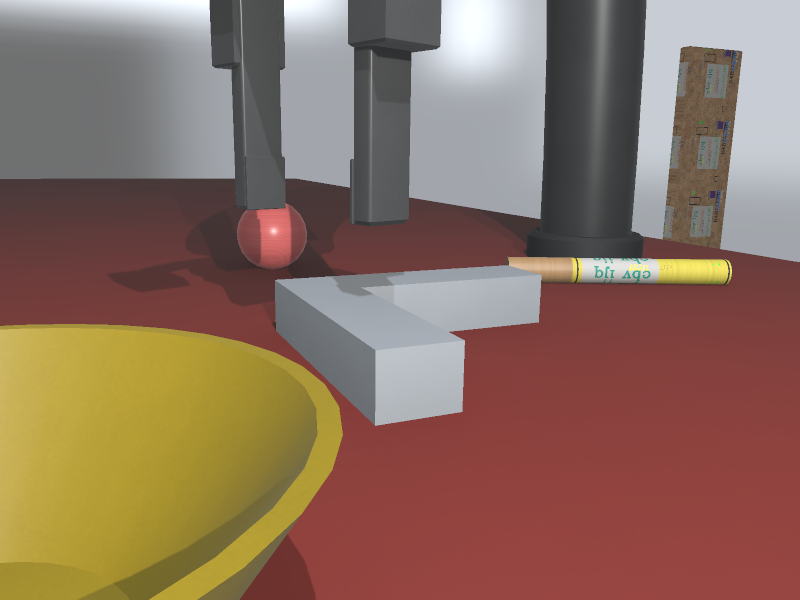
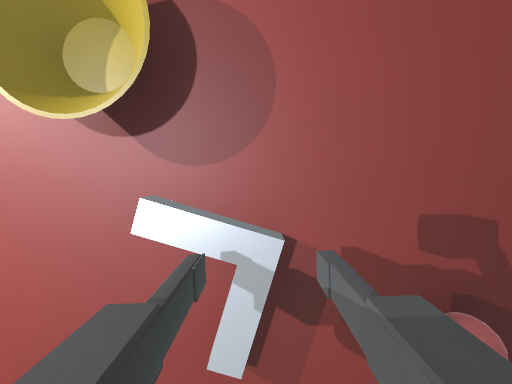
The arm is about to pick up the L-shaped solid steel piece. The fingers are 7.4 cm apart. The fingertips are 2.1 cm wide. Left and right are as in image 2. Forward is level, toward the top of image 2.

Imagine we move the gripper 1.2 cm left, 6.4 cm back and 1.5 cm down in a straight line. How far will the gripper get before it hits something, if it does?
All the way
